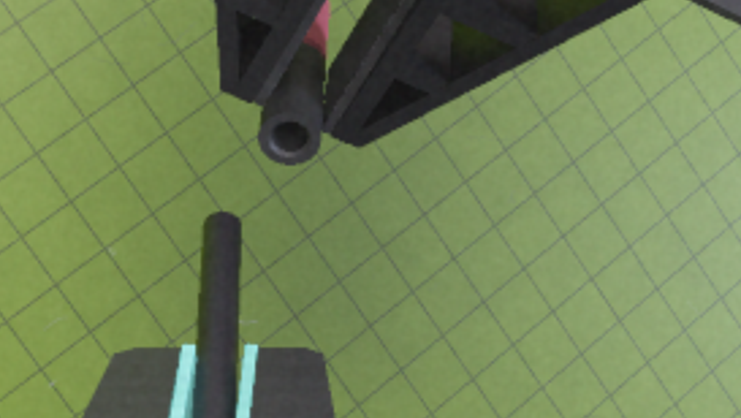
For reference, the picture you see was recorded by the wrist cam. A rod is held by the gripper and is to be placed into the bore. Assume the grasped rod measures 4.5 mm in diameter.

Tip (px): x=222, y=226
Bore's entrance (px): x=289, y=139
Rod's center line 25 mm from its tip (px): x=215, y=393
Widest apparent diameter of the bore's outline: 36 px
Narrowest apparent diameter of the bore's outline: 29 px
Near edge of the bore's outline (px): x=291, y=124
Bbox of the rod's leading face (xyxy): [202, 211, 241, 240]
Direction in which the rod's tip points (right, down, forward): [-0.06, -0.57, 0.82]
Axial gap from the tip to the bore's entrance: 2.75 cm
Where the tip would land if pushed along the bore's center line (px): x=241, y=97
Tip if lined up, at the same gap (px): x=276, y=271
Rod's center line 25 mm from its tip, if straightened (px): x=199, y=377
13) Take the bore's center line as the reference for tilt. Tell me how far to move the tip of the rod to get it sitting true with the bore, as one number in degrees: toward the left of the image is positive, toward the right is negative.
-4°
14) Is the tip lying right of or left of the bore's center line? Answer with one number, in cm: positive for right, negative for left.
-0.68
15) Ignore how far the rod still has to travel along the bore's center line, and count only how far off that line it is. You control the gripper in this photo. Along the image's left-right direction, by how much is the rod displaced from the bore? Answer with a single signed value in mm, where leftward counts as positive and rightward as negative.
+6.8 mm
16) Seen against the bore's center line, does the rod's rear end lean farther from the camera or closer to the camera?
Farther
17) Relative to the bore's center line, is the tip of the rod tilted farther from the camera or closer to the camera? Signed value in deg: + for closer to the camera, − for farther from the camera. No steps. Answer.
5
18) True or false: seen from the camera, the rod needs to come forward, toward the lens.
False
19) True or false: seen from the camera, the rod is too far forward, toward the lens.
True
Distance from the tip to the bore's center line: 0.89 cm
